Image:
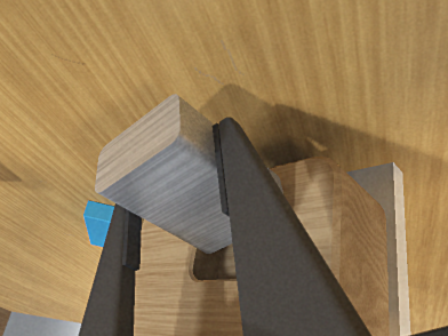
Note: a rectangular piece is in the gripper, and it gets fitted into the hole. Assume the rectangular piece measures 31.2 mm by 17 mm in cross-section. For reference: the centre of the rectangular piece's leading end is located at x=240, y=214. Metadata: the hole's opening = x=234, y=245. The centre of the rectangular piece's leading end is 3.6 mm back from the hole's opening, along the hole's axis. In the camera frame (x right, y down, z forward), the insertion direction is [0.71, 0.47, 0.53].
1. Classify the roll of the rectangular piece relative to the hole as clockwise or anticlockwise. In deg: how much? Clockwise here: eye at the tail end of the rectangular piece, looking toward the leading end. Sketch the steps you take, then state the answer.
Across its leading end, its midline runs from x=201, y=233 to x=283, y=192
Matched to the hole, that would run from x=202, y=220 to x=284, y=207
So it's rolled about 18° anticlockwise
Answer: anticlockwise, 18°

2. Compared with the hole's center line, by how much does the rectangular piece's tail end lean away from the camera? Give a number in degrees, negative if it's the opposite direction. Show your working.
Leading end at x=240, y=214
30 mm back along its center line: x=173, y=169
If it were straight, that would be at x=173, y=169
The difference has a component of 0.0 px further from the camera
At about 2.04 px/mm, that's 0.0 / 2.04 = 0.0 mm
Its tail end leans asin(0.0 / 30) = 0° that way
Answer: 0

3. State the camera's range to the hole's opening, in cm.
14.0 cm

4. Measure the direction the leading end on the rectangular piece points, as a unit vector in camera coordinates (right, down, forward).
[0.71, 0.47, 0.53]

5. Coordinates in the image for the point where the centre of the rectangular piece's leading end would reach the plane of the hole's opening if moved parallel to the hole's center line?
x=247, y=219
